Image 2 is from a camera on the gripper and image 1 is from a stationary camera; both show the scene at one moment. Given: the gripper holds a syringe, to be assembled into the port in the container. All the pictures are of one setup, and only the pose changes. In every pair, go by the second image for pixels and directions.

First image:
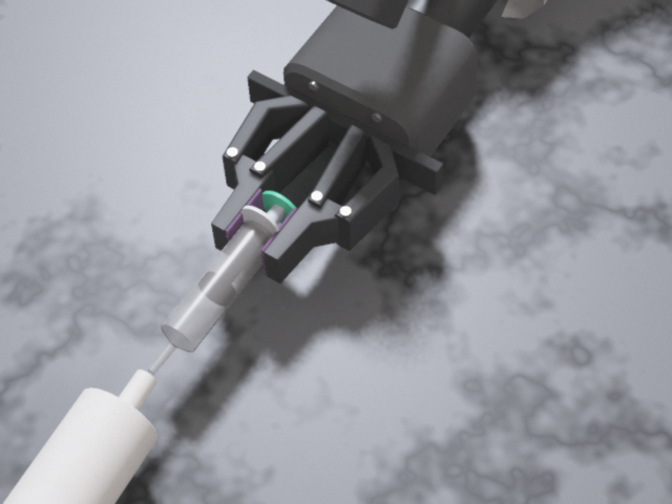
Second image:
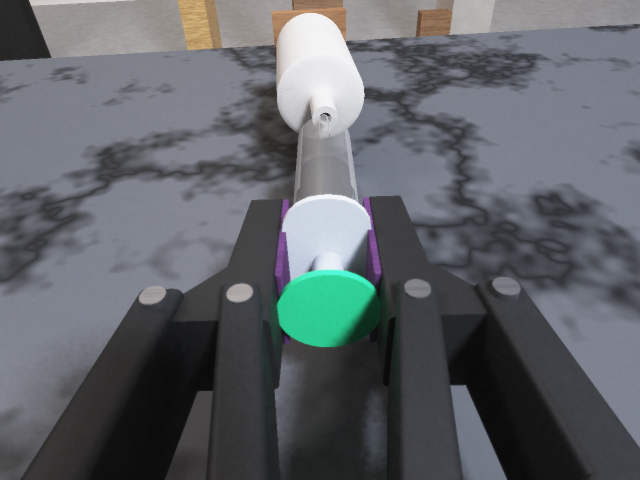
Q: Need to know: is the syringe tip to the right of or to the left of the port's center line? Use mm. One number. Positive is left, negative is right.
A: 0.6
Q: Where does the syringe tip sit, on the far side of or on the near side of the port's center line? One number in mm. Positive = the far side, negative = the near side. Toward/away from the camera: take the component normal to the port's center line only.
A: -1.3
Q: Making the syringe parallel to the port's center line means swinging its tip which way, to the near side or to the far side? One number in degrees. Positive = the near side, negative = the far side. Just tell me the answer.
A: 1
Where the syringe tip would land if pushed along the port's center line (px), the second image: (323, 115)

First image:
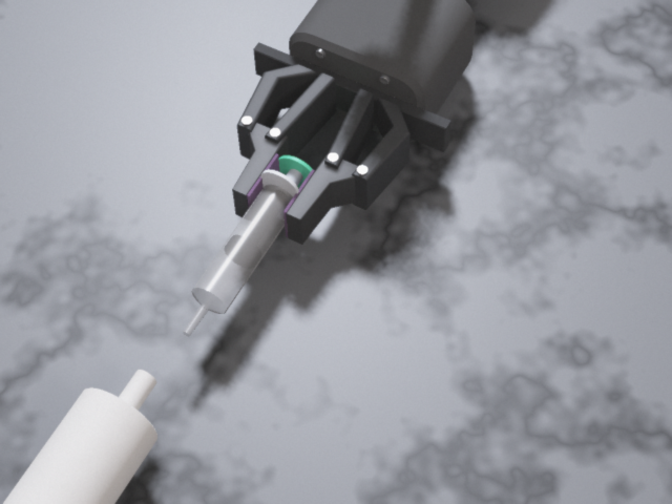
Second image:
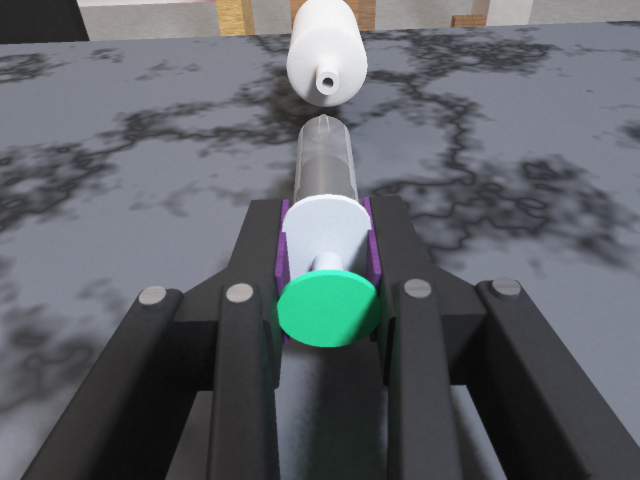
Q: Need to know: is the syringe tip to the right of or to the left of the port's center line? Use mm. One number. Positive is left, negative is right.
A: 2.2
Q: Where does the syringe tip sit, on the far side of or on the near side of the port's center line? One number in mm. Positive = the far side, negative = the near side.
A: 3.8
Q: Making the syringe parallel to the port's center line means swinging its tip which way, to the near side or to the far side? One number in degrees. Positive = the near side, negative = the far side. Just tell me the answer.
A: 0
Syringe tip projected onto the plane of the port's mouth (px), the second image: (322, 92)
